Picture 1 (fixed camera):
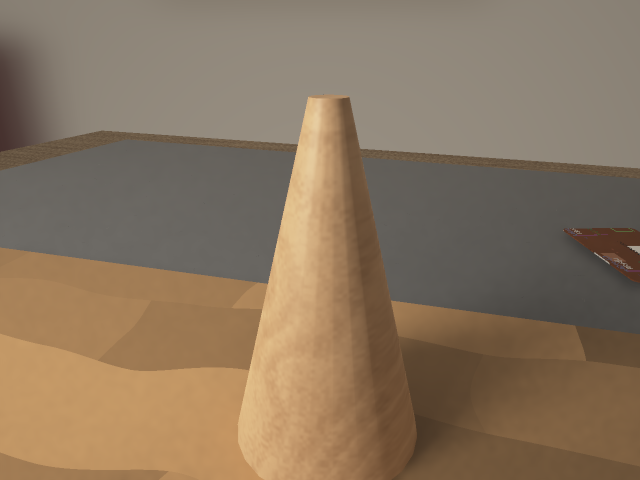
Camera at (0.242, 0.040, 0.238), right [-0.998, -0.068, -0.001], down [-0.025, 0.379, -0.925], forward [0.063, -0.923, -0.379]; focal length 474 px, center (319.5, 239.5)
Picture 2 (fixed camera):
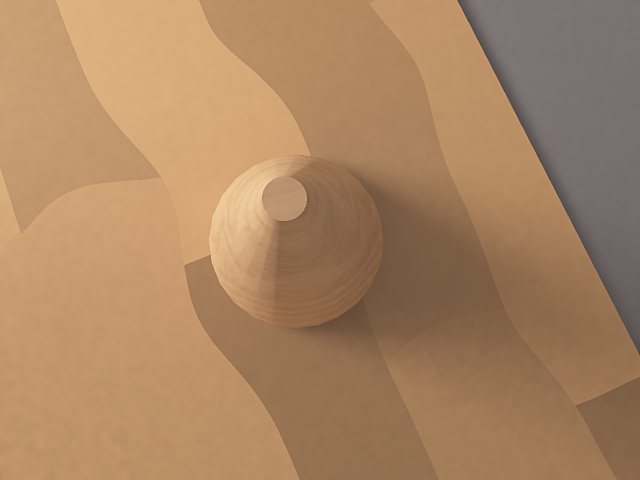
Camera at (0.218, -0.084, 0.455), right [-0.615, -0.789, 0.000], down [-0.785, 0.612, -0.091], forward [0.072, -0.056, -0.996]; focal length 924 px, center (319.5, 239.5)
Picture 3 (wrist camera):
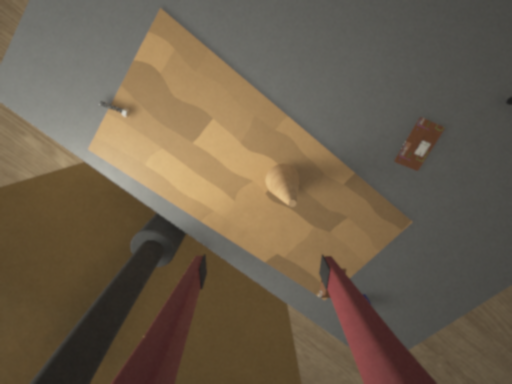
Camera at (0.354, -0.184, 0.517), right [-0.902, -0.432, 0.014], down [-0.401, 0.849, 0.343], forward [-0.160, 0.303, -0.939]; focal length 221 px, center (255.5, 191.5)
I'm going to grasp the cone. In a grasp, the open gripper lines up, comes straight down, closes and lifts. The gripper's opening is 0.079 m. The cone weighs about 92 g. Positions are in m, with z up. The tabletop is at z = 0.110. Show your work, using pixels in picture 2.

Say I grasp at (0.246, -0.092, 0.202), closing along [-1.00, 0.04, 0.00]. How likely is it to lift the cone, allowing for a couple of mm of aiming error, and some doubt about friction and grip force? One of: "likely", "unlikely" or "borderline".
Open fingertips: (198, 112) and (365, 344)
Their height above the table: 0.092 m
Way in: clear.
The fingers overlap it by 0.023 m from their tips.
Width at the pads: 0.021 m
Once gripped, the pads press on it about 15° from head-on.
Weight: about 92 g
Center of mass: (293, 231), 0.003 m horizontally from the middle of where it's gripped
The pads can hold that.
Answer: likely
